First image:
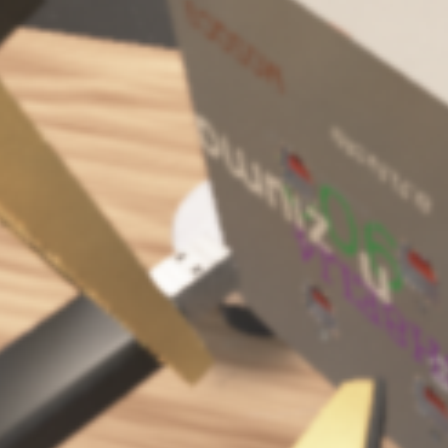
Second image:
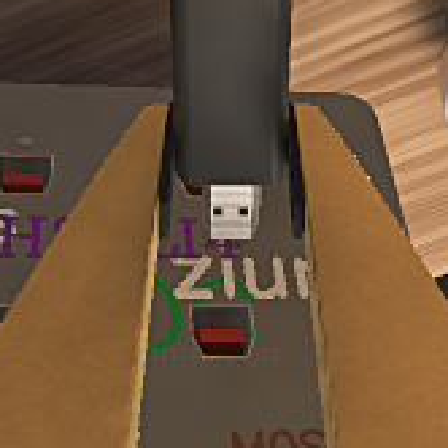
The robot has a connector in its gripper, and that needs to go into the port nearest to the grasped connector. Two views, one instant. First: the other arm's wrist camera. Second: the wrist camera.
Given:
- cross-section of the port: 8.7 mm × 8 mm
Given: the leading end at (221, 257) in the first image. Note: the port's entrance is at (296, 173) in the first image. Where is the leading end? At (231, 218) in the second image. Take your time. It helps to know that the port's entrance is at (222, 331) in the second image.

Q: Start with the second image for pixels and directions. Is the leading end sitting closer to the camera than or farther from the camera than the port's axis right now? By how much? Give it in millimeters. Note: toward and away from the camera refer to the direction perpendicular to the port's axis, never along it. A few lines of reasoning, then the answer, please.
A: The second image: leading end at (231, 218), port at (222, 331)
The first image: leading end at (221, 257), port at (296, 173)
Let g be the gap along the axis, d the offset away from the second image's camera, and s the offset to the right in the second image
s ≈ -2.1 mm
In the second image it looks 14.8 mm out along the axis: 0.59 g + 0.81 d + 0.01 s = 14.8
In the first image it looks 15.9 mm out along the axis: 0.93 g + 0.32 d + 0.19 s = 15.9
Solving: g = 15.0 mm, d = 7.4 mm
Answer: 7.4 mm farther
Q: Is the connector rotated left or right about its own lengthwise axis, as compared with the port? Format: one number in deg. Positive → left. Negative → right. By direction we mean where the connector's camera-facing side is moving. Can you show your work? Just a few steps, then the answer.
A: Across its leading end, its midline runs from (202, 218) to (259, 218)
Matched to the port, that would run from (202, 221) to (259, 216)
So it's rolled about 6° left
Answer: 6
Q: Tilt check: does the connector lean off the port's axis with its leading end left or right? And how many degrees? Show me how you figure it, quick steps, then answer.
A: Leading end at (231, 218)
30 mm back along its center line: (231, 59)
If it were straight, that would be at (262, 62)
The difference has a component of 31.2 px left
At about 7.86 px/mm, that's 31.2 / 7.86 = 4.0 mm
Its rear end leans asin(4.0 / 30) = 8° that way, so its leading end points right
Answer: 8° right
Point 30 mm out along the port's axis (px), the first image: (124, 268)
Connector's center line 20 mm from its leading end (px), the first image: (115, 335)
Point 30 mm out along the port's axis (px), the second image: (252, 189)
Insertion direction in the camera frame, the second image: [-0.13, 0.81, 0.57]
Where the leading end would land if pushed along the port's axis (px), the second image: (217, 286)
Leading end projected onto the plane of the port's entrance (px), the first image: (303, 211)
